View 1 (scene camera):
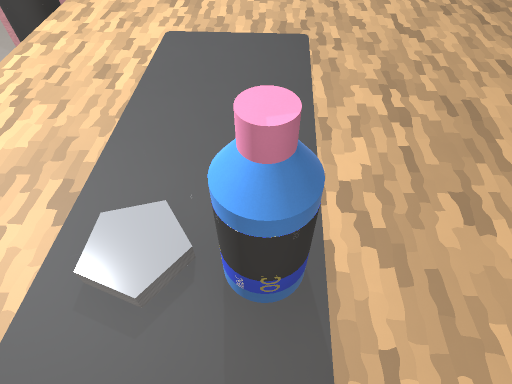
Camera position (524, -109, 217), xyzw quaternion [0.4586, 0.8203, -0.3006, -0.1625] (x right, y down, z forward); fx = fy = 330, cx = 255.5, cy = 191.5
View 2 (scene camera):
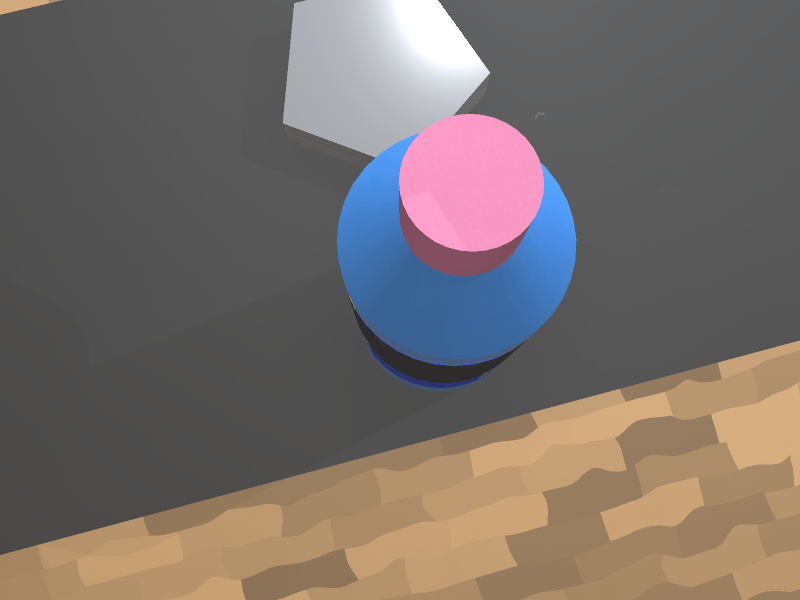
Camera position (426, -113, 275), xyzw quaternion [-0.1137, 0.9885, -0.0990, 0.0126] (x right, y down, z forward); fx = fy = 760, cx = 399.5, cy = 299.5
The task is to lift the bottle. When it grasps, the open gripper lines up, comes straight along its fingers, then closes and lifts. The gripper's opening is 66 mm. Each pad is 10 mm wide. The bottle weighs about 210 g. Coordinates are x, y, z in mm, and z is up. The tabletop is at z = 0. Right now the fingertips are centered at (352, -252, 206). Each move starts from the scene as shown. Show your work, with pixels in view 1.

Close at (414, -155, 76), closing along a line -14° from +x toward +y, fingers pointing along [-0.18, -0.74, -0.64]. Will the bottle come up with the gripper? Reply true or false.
Open fingertips: (249, 226) and (328, 161)
Their height above the table: 76 mm
Way in: a finger hits the bottle at (268, 222).
Answer: false

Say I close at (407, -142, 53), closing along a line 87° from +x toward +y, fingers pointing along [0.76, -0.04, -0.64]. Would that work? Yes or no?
Open fingertips: (268, 193) and (364, 244)
Their height above the table: 53 mm
Way in: a finger hits the bottle at (274, 173).
Answer: No

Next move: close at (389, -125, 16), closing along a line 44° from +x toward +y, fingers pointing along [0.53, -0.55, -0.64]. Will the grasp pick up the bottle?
Open fingertips: (324, 204) and (359, 283)
Their height above the table: 16 mm
Way in: clear.
Between the pads: nothing. They close 29 mm short of it.
Answer: No.

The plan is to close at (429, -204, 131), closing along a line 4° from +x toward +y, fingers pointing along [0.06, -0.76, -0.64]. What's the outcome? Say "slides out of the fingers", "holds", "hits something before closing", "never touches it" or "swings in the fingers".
Open fingertips: (142, 135) and (227, 59)
Their height above the table: 131 mm
Way in: clear.
Between the pads: nothing. They close 8 mm to the side of it.
Answer: never touches it
